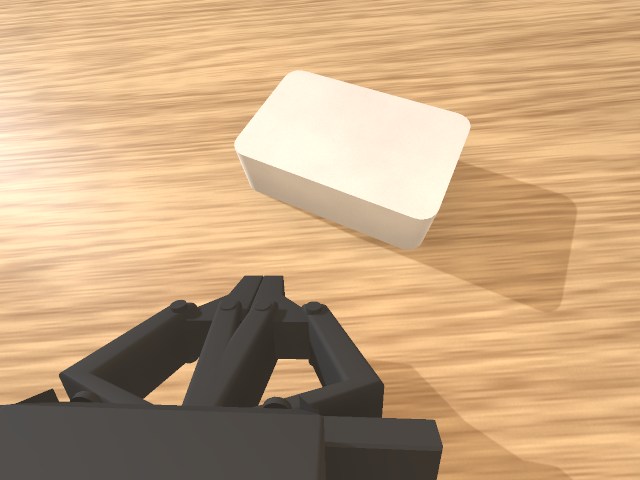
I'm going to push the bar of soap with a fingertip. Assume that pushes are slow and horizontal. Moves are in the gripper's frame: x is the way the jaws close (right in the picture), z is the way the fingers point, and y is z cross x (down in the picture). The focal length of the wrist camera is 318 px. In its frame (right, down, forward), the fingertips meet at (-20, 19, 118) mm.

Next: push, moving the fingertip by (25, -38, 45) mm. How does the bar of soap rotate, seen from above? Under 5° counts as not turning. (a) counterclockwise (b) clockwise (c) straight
c

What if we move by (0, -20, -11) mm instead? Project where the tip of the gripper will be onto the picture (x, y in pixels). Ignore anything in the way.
(252, 256)

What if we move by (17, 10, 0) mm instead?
(312, 314)

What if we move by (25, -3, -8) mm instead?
(333, 295)

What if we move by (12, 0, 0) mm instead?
(298, 291)

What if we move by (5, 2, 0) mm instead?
(279, 295)

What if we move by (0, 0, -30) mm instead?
(243, 347)
